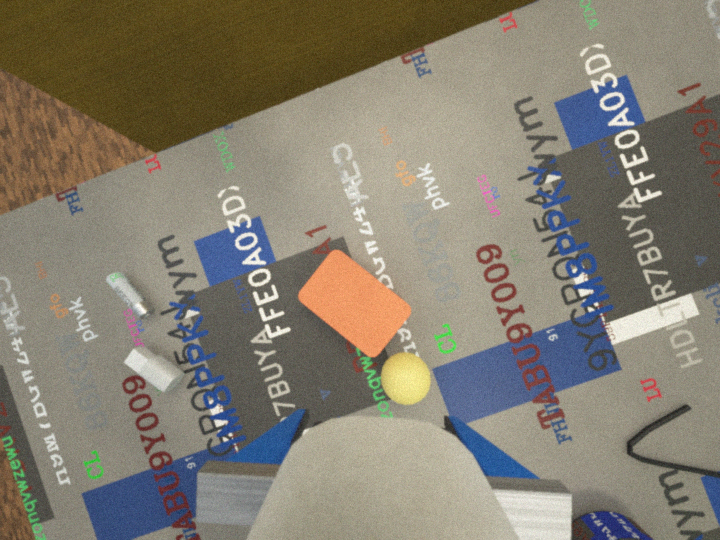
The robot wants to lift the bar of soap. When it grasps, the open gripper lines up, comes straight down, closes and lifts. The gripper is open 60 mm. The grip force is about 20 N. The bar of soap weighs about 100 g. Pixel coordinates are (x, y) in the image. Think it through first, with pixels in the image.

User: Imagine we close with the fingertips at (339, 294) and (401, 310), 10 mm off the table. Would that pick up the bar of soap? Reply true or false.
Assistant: Way in: a finger hits the bar of soap at (404, 311).
Answer: false
